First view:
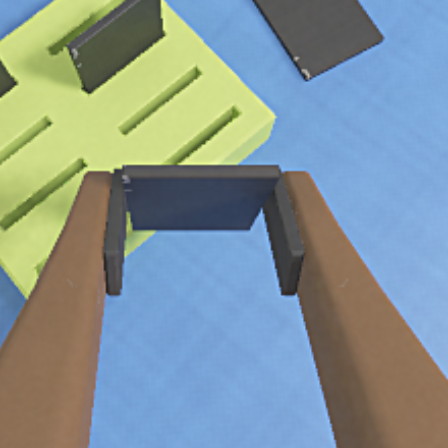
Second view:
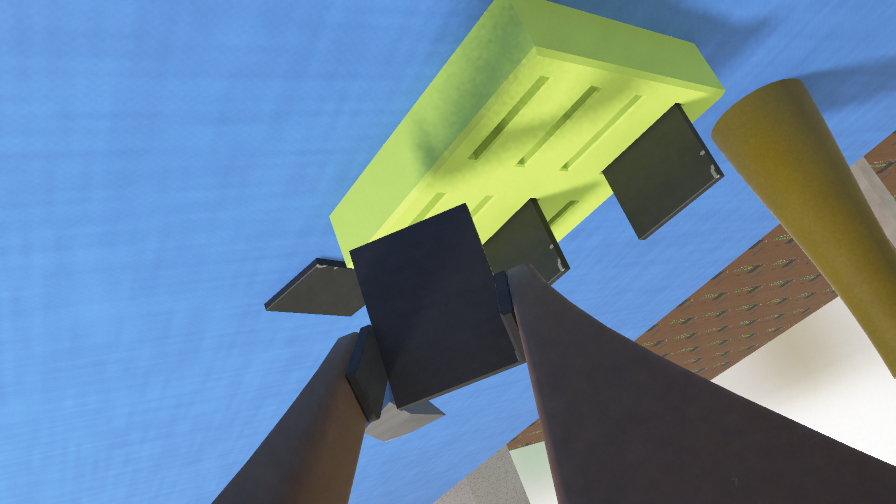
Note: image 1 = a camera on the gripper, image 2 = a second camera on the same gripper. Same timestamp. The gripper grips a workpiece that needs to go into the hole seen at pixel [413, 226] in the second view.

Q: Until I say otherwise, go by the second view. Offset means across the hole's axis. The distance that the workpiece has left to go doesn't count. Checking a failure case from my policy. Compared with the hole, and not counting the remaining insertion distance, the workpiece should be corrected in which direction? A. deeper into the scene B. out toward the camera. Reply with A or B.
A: A
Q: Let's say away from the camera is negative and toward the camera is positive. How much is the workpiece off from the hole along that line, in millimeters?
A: +23 mm
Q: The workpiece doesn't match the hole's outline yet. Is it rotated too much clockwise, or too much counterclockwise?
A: It's rotated too much clockwise.
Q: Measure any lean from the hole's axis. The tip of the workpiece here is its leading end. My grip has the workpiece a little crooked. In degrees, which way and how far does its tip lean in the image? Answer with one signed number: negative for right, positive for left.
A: -3°
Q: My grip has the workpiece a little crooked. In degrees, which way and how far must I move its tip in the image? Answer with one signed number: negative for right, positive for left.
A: 3°
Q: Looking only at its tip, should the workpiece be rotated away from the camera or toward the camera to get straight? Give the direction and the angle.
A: Away from the camera, 3°
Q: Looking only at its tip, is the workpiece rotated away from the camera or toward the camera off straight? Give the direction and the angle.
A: Toward the camera, 3°
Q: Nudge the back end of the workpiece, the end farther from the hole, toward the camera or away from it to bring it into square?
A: Toward the camera
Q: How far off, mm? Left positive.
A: 1 mm
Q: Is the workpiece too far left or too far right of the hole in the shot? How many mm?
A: Left, 1 mm
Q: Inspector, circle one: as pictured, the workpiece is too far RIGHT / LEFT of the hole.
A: Left
